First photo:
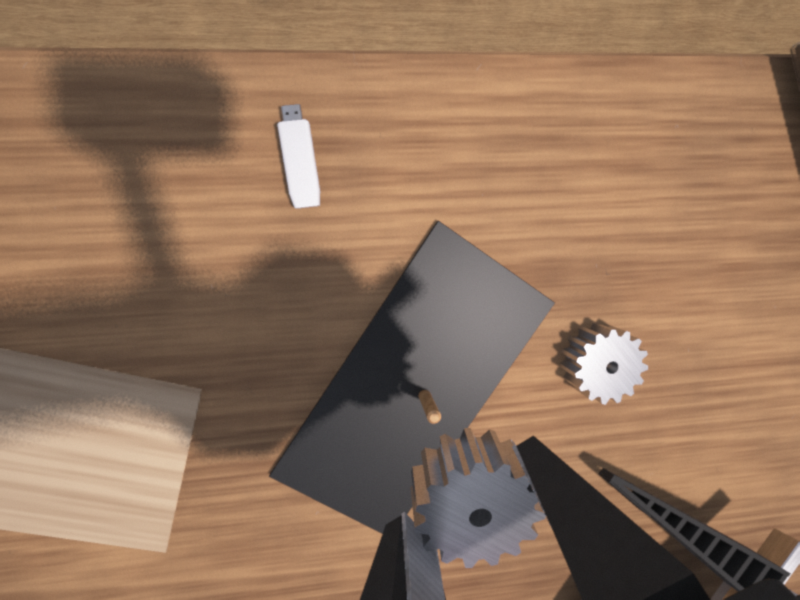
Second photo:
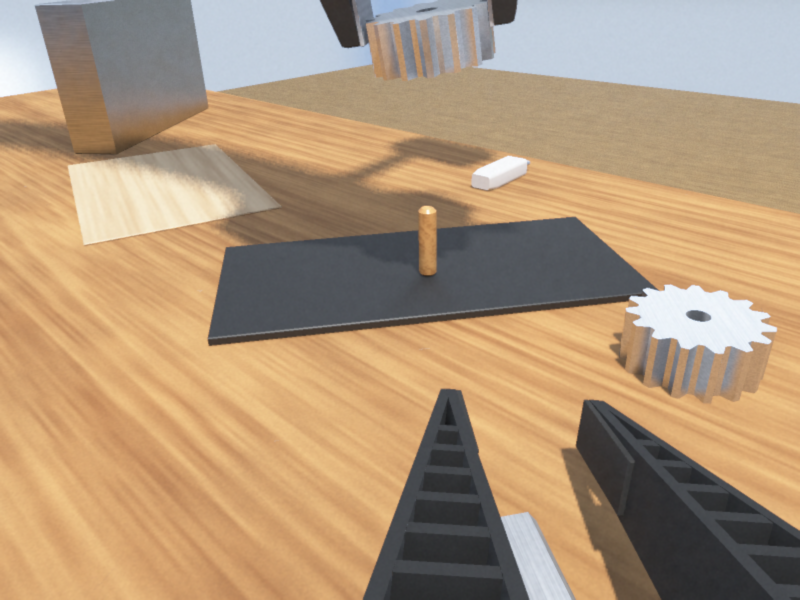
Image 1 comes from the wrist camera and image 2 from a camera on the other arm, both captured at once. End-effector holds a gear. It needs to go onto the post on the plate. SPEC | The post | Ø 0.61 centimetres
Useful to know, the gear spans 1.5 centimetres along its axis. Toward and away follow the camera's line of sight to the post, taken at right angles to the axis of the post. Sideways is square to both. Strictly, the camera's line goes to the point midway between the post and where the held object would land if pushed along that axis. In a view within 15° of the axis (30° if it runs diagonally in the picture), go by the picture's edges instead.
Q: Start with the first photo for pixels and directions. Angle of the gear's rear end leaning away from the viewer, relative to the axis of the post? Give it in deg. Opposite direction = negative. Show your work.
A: If it were straight, the gear would be seen about 37° from end-on
It's seen about 43° from end-on
Its rear end leans 43 - 37 = 6° away from the viewer, so its leading end points toward the viewer
Answer: 6
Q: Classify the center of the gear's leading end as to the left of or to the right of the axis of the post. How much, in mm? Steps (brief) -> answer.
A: Leading end at [468, 478], post at [434, 418]
Gap along the axis ≈ 46.1 mm
Pushed straight on, it lands at [438, 413]
Its miss has a component of 5.4 px to the right
Scale that way ≈ 2.34 px/mm
Offset = 5.4 / 2.34 = 2.3 mm
Answer: 2.3 mm right
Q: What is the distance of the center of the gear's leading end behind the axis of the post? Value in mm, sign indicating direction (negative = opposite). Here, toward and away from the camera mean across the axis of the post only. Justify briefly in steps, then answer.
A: The first photo: leading end at [468, 478], post at [434, 418]
The second photo: leading end at [434, 63], post at [427, 207]
Let g be the gap along the axis, d the offset away from the first photo's camera, and s the offset to the right in the first photo
s ≈ 2.3 mm
In the first photo it looks 20.8 mm out along the axis: 0.47 g + 0.88 d - 0.01 s = 20.8
In the second photo it looks 43.4 mm out along the axis: 0.94 g - 0.32 d - 0.13 s = 43.4
Solving: g = 46.2 mm, d = -1.0 mm
Answer: -1.0
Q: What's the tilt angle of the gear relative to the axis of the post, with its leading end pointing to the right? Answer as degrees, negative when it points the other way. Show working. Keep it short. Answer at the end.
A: Leading end at [468, 478]
10 mm back along its center line: [476, 503]
If it were straight, that would be at [478, 498]
The difference has a component of 3.9 px to the left
At about 3.43 px/mm, that's 3.9 / 3.43 = 1.1 mm
Its rear end leans asin(1.1 / 10) = 6° that way, so its leading end points to the right
Answer: 6
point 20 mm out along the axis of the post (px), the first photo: [445, 442]
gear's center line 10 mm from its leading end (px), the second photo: [429, 28]
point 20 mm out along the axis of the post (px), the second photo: [426, 149]
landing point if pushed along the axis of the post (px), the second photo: [434, 207]
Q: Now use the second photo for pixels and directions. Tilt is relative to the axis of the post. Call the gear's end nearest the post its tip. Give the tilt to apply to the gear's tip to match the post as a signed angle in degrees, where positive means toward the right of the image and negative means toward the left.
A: -8°
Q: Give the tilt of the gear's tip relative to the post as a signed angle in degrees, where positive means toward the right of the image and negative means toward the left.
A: +8°
